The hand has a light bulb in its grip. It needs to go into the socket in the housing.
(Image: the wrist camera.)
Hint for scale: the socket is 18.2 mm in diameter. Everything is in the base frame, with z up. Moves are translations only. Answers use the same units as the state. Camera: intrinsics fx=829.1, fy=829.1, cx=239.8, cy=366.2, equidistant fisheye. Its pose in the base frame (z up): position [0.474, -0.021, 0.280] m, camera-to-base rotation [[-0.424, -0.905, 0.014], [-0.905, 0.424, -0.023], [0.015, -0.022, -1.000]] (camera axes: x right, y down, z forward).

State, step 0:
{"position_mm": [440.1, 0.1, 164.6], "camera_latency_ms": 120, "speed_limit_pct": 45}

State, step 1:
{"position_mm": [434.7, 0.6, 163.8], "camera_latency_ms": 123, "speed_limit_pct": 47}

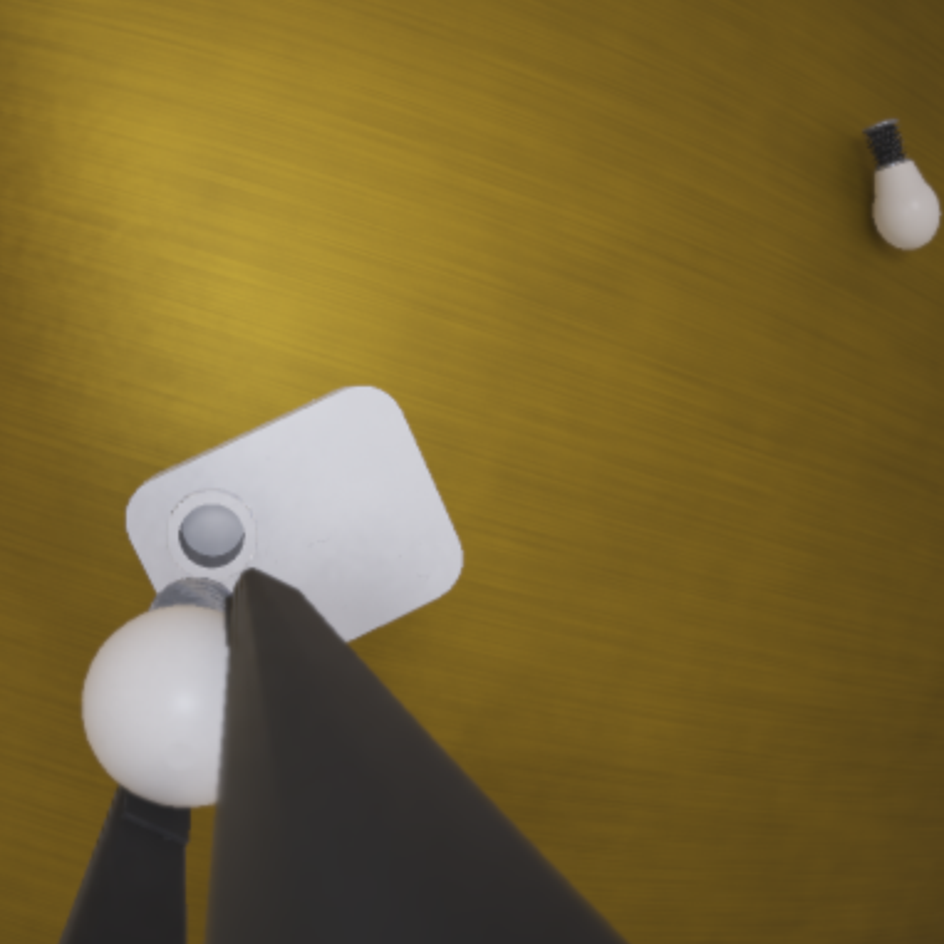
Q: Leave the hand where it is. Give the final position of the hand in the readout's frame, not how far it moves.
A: [434.7, 0.6, 163.8]
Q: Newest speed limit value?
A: 47%
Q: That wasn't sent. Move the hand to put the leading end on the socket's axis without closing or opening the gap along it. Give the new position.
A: [434.3, -0.6, 163.8]
